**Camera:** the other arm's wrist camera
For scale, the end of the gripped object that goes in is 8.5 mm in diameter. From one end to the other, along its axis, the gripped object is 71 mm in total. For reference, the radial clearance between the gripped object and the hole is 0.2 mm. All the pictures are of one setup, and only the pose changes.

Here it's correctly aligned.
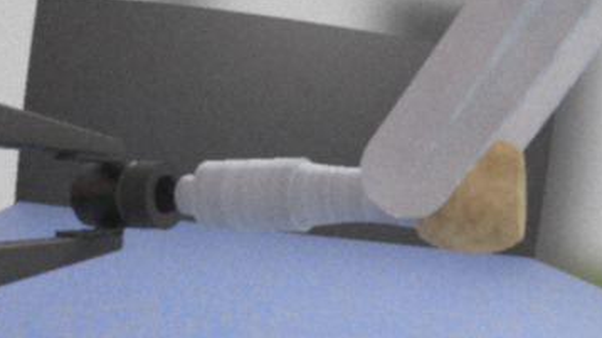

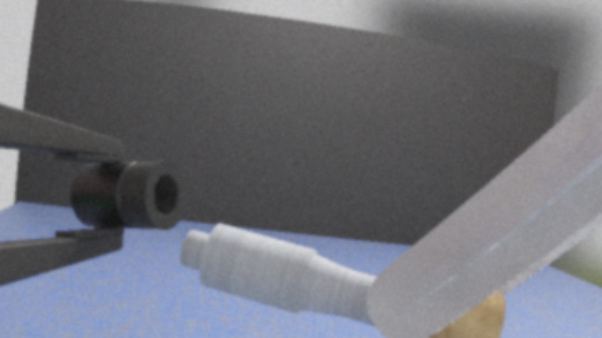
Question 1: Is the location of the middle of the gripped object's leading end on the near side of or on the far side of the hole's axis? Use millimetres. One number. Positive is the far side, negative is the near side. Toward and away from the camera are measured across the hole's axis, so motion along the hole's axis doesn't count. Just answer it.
4.9
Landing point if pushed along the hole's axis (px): [178, 247]
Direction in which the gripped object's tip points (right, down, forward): [-0.93, -0.25, 0.27]

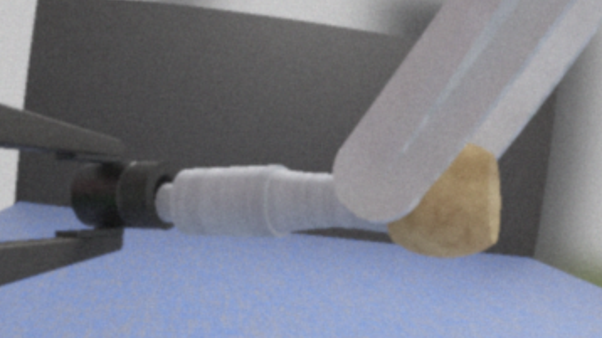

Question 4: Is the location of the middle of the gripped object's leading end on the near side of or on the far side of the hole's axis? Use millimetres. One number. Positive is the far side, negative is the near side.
-0.3
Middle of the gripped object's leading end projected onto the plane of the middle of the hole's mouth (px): [166, 203]
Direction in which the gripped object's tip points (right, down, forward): [-0.86, 0.01, 0.51]

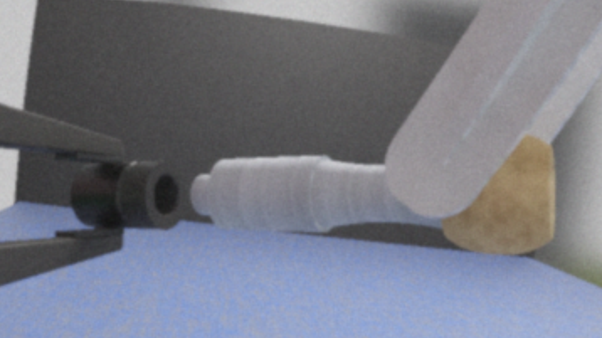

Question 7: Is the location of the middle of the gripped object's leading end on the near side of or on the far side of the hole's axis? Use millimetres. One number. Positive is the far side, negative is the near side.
-2.1
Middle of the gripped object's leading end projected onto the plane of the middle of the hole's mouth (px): [161, 194]
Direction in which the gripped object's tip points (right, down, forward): [-0.85, 0.00, 0.53]

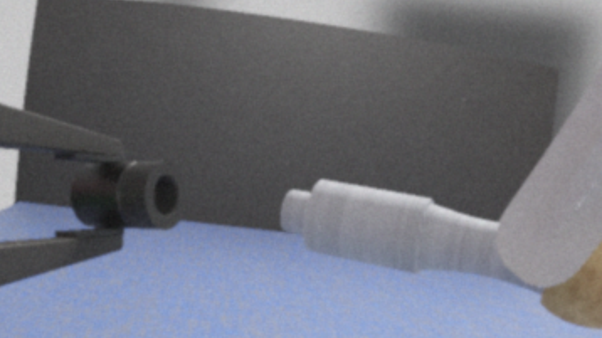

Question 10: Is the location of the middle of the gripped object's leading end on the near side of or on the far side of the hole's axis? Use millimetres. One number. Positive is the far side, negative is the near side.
2.4
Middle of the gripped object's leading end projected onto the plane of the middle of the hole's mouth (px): [172, 209]
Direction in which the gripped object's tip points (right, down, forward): [-0.88, -0.17, 0.44]
